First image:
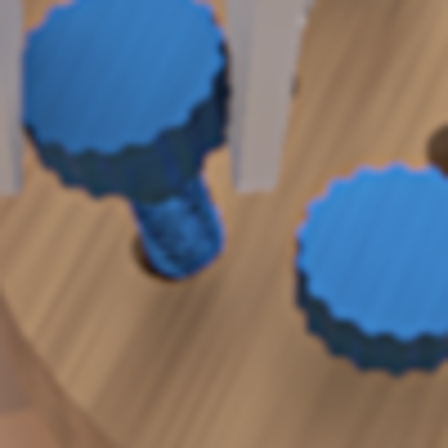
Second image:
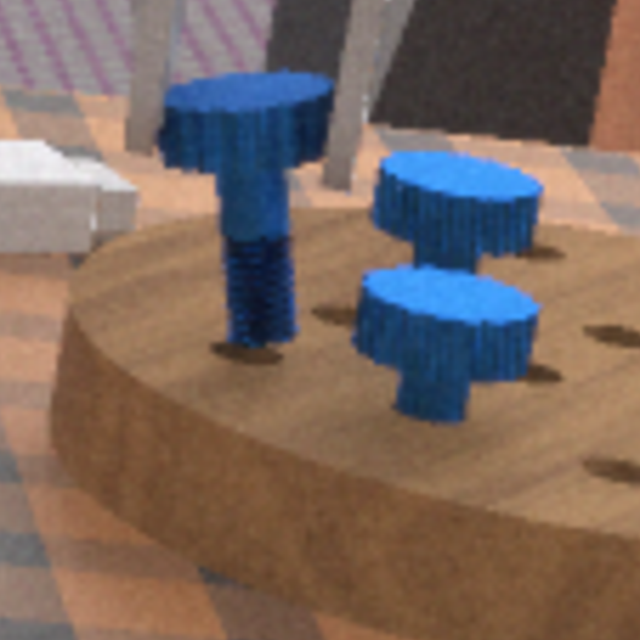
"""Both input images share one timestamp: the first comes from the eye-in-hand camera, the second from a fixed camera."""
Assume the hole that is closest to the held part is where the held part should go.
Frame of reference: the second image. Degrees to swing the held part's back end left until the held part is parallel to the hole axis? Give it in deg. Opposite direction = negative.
-13

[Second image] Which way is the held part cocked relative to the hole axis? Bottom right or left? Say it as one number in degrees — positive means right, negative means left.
13

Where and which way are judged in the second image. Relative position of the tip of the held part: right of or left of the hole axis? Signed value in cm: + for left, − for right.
-0.2

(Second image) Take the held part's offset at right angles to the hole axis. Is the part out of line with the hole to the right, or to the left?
right

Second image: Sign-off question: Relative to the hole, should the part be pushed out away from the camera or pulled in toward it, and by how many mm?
Out away from the camera, 1 mm

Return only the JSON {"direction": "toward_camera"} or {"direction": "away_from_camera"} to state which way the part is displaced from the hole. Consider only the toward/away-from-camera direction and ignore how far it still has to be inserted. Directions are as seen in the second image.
{"direction": "toward_camera"}

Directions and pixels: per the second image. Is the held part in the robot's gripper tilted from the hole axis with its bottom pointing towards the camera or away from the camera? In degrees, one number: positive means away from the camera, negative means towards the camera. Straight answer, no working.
-1

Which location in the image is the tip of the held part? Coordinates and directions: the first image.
[187, 244]

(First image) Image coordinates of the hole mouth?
[171, 247]

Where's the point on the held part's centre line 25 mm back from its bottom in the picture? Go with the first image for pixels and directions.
[123, 83]

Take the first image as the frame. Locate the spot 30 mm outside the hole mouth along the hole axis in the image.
[170, 48]

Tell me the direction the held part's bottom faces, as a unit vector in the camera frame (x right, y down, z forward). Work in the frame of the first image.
[0.25, 0.48, 0.84]

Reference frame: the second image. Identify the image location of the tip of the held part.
[263, 338]

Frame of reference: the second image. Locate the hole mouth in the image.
[246, 353]

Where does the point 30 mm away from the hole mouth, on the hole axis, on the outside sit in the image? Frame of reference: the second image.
[290, 91]

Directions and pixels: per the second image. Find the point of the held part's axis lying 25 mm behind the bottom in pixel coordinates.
[246, 116]

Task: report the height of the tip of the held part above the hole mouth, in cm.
0.2 cm

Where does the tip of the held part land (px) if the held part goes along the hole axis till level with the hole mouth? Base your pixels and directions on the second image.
[259, 358]

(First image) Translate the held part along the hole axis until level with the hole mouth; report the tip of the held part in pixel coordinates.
[187, 258]

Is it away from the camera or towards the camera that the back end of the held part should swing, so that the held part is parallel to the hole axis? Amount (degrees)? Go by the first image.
0°

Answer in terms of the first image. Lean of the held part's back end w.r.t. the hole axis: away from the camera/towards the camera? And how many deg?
0°
